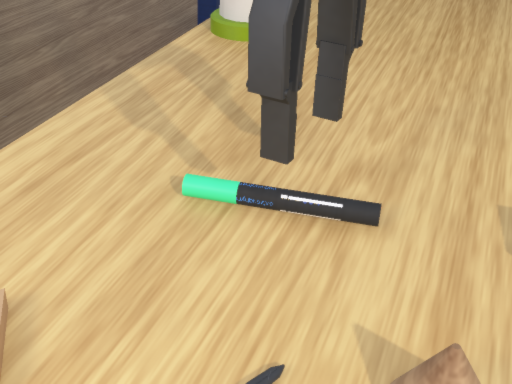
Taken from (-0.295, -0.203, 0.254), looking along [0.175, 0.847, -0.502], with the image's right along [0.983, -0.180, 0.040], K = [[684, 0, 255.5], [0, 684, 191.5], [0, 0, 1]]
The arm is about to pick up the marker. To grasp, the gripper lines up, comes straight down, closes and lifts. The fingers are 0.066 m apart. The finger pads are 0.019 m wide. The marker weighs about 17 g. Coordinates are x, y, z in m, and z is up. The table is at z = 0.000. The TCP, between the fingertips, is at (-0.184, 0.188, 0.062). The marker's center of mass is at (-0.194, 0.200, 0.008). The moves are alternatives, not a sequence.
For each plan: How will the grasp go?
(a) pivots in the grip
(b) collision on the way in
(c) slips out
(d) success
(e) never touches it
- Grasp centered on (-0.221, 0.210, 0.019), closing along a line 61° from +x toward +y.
e
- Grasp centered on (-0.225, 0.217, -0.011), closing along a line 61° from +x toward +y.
b
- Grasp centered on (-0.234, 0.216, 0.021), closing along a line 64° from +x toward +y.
e
